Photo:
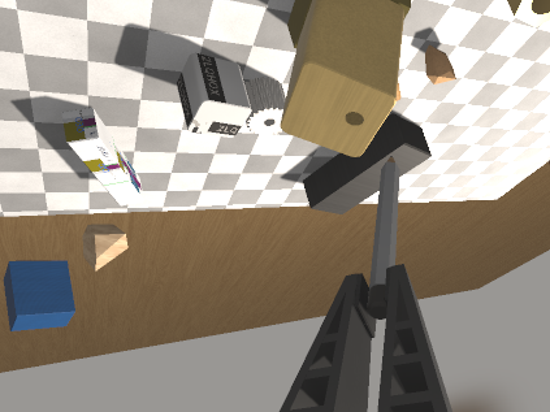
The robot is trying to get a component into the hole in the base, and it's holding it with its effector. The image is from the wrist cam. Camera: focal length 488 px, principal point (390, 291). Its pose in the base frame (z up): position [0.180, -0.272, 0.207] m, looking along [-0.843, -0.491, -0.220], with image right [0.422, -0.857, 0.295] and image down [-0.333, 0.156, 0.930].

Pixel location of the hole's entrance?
(354, 118)

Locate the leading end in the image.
(391, 156)

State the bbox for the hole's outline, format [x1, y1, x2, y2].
[345, 111, 363, 125]

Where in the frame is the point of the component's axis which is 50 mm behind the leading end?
(386, 226)

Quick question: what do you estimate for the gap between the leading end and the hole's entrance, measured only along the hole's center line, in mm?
22.8 mm

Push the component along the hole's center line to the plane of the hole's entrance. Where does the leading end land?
(395, 116)

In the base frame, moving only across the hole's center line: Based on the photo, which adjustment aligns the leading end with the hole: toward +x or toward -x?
-x

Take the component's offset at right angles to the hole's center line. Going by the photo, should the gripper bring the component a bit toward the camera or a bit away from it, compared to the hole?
A bit away from the camera, 5.4 mm.

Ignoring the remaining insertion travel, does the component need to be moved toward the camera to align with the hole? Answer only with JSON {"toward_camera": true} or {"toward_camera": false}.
{"toward_camera": false}

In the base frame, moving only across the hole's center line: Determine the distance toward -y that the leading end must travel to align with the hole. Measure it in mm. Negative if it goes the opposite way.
-14.4

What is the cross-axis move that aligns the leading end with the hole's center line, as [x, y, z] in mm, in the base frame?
[-10.9, 14.4, -6.4]

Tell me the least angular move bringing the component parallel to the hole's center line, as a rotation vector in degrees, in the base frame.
[8, -19, 8]

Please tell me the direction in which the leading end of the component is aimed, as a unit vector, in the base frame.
[-0.35, -0.49, -0.79]

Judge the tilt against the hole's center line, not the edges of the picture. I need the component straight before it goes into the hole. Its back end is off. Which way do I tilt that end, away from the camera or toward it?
Away from the camera.

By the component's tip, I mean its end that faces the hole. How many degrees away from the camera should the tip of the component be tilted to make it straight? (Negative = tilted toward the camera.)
-22°

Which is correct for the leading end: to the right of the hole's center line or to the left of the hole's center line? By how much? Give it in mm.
Right, 18.4 mm

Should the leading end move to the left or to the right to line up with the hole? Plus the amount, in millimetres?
Left, 18.4 mm
